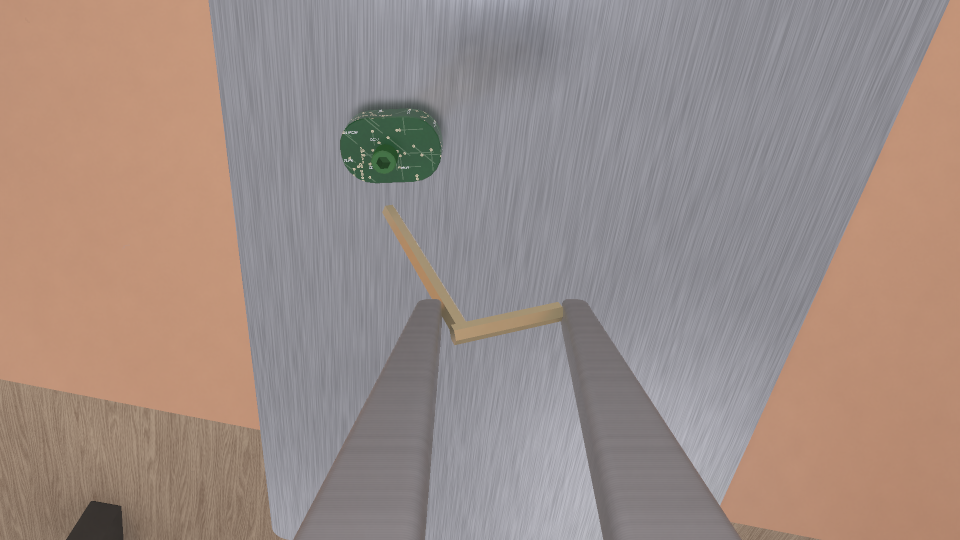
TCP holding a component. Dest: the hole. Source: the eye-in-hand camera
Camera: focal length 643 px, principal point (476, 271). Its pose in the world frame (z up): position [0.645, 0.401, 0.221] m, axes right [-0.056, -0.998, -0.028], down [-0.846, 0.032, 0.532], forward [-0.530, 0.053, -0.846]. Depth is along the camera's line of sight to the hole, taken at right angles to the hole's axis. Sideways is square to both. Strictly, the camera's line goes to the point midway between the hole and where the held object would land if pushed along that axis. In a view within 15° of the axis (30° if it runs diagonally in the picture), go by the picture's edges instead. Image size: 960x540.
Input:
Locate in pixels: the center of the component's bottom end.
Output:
(389, 210)
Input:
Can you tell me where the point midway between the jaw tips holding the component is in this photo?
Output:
(501, 312)
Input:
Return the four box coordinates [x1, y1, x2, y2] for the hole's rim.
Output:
[376, 156, 390, 168]
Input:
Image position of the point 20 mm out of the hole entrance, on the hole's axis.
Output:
(373, 187)
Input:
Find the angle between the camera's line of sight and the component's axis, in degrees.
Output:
27
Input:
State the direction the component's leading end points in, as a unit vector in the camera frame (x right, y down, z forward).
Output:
[-0.35, -0.47, 0.81]
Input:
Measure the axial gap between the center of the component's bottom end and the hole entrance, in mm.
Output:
31.3
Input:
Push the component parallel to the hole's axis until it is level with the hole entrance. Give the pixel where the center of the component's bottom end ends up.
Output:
(402, 169)
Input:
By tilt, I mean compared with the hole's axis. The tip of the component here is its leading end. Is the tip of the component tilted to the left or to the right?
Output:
The tip is tilted to the left.
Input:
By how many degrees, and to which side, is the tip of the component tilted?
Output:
20° to the left
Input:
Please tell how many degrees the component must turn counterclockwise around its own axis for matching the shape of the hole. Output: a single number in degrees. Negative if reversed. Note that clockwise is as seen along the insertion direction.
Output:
3
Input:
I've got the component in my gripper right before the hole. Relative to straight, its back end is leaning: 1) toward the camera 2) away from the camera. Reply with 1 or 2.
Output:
1
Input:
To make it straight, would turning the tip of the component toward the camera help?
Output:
Yes
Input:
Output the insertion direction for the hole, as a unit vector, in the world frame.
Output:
[0.00, 0.00, -1.00]
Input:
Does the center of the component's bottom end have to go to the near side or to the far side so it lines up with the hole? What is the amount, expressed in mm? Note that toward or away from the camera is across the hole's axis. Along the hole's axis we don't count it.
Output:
0.0 mm
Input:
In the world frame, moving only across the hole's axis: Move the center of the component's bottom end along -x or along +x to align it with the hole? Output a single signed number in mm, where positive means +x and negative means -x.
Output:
2.8
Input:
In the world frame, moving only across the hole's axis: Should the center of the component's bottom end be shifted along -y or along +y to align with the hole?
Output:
+y
